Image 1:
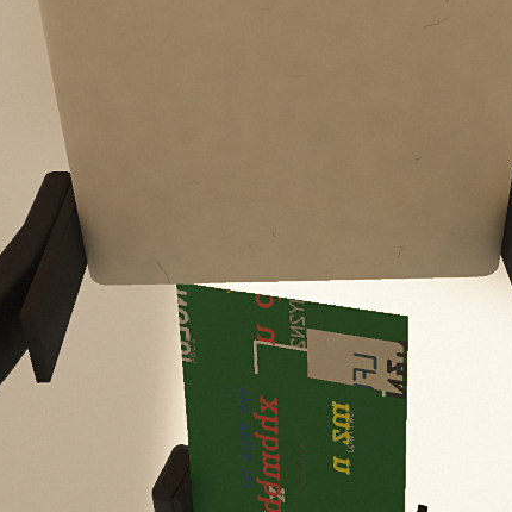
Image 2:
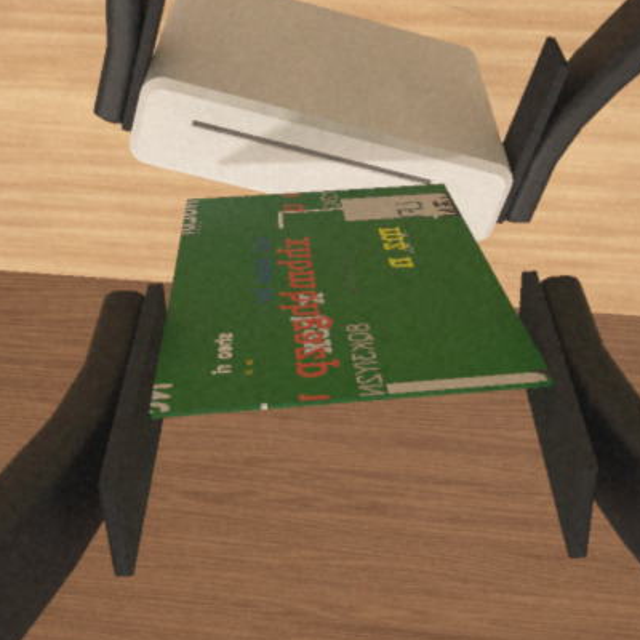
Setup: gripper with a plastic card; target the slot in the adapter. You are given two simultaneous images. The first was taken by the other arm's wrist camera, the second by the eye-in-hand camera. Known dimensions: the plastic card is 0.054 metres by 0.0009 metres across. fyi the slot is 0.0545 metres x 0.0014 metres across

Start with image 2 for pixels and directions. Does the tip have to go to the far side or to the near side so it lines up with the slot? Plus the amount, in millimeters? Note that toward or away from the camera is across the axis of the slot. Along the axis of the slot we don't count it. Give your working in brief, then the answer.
Image 2: tip at (317, 192), slot at (314, 153)
Image 1: tip at (287, 298), slot at (280, 261)
Let g be the gap along the axis, d the offset away from image 2's camera, and s the offset to the right in image 2
s ≈ 0.7 mm
In image 2 it looks 8.2 mm out along the axis: 0.49 g + 0.87 d = 8.2
In image 1 it looks 8.2 mm out along the axis: 0.74 g - 0.64 d + 0.19 s = 8.2
Solving: g = 12.8 mm, d = 2.2 mm
Answer: Near side, 2.2 mm

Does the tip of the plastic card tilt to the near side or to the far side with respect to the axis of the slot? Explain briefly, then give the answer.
Tip at (317, 192)
50 mm back along its center line: (335, 289)
If it were straight, that would be at (314, 346)
The difference has a component of 51.9 px to the near side
At about 4.78 px/mm, that's 51.9 / 4.78 = 10.9 mm
Its rear end leans asin(10.9 / 50) = 13° that way, so its tip points to the far side
Answer: Far side

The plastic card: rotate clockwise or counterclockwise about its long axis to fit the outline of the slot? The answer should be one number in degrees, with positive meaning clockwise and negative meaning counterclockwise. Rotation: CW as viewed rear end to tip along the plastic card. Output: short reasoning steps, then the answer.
Across its tip, its midline runs from (193, 200) to (437, 185)
Matched to the slot, that would run from (197, 163) to (432, 220)
So it's rolled about 18° counterclockwise
Answer: 18

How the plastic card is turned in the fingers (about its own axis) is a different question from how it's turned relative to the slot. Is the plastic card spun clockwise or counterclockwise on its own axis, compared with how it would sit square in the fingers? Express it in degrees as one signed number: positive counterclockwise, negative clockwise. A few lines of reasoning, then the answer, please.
Across its tip, its midline runs from (193, 200) to (437, 185)
Square in the fingers, that would run from (193, 199) to (437, 186)
So it's rolled about 0°
Answer: 0

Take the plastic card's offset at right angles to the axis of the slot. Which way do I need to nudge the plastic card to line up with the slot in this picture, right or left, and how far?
Left, 0.7 mm

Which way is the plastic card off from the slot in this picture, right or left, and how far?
Right, 0.7 mm
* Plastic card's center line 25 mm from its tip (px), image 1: (290, 394)
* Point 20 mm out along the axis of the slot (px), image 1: (282, 329)
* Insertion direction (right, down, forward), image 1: [-0.01, -0.87, -0.49]
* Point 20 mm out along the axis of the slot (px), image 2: (313, 201)
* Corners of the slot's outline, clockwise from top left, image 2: (197, 121), (428, 179), (426, 184), (196, 126)
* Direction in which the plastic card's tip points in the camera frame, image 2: [-0.11, -0.29, 0.95]
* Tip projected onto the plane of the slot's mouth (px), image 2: (317, 162)
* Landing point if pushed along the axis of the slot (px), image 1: (286, 254)

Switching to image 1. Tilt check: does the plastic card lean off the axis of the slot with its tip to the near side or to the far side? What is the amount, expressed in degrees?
Far side, 13°
